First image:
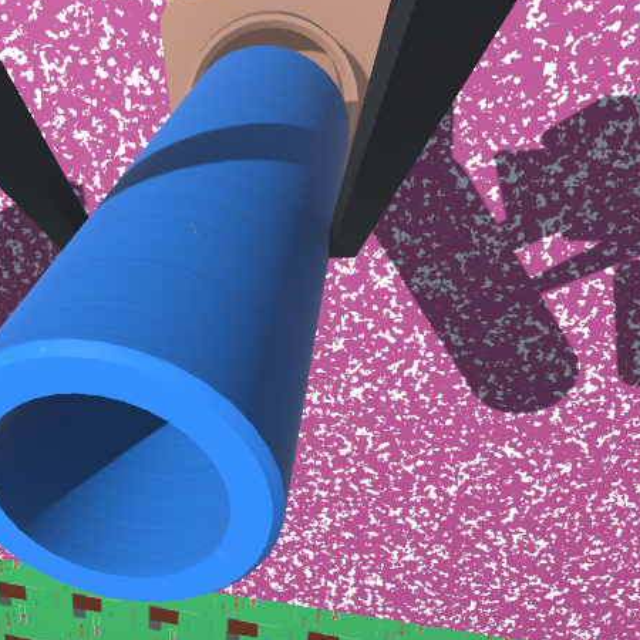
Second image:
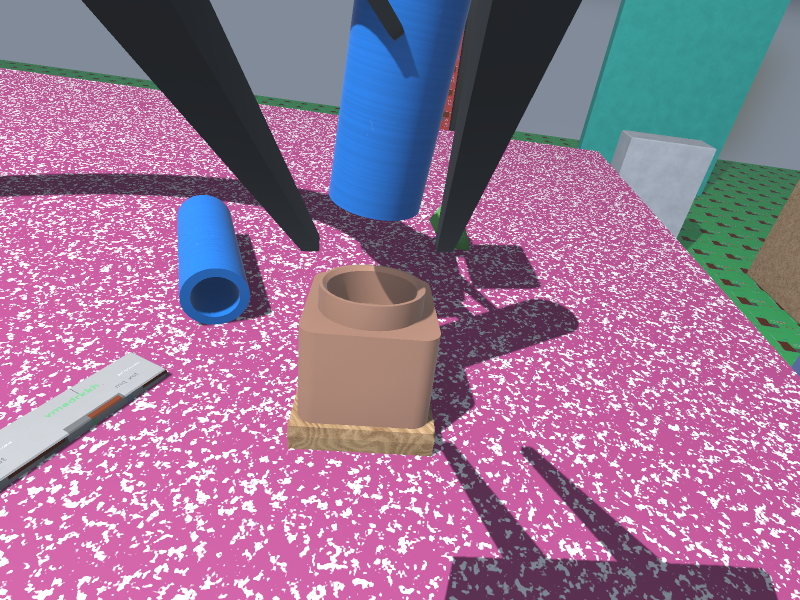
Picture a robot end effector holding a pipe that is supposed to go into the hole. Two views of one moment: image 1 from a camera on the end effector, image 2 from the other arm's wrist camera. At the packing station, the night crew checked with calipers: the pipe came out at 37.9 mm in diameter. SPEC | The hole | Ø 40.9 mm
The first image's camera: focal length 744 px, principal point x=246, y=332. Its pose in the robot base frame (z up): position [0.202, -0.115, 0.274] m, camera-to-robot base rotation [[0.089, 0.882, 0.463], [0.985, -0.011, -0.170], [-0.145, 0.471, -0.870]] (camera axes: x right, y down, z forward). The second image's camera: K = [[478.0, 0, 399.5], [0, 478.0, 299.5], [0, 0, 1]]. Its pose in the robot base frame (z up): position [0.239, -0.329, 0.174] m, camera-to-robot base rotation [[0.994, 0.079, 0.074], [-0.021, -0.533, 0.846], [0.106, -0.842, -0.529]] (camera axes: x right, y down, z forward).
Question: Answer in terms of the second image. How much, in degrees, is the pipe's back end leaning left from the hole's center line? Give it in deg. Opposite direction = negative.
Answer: -6
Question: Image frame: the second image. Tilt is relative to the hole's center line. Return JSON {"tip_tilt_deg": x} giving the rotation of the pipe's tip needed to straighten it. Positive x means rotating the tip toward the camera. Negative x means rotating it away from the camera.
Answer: {"tip_tilt_deg": 10}
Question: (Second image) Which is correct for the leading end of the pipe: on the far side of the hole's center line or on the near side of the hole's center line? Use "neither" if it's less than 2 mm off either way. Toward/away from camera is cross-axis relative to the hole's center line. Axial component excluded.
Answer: neither
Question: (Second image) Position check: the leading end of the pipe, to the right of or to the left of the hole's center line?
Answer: left
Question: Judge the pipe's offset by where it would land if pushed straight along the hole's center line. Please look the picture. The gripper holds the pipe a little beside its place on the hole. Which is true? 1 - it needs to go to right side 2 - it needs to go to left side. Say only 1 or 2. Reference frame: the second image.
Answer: 1
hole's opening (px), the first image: x=271, y=107
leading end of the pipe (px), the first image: x=266, y=131
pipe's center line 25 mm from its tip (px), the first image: x=248, y=172
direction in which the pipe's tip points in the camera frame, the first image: [0.17, -0.56, 0.81]
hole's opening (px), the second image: x=372, y=283
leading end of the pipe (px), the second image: x=374, y=199
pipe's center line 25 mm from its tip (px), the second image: x=386, y=139
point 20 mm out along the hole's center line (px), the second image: x=376, y=240
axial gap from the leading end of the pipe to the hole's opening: 38 mm
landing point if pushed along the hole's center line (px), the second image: x=367, y=284
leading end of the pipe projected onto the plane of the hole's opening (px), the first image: x=265, y=100
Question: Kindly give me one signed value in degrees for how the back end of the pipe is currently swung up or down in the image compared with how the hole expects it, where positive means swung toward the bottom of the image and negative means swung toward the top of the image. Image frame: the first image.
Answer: +6°
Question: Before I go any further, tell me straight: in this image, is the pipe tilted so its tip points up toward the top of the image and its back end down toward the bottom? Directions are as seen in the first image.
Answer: Yes
